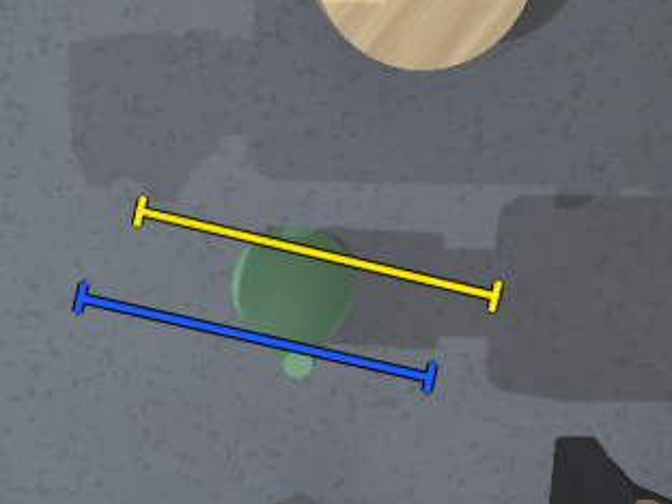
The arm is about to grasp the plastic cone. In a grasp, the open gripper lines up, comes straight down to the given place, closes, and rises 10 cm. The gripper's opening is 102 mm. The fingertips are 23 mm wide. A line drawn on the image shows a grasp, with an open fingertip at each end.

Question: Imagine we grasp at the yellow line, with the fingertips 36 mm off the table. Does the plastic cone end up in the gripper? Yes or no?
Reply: No
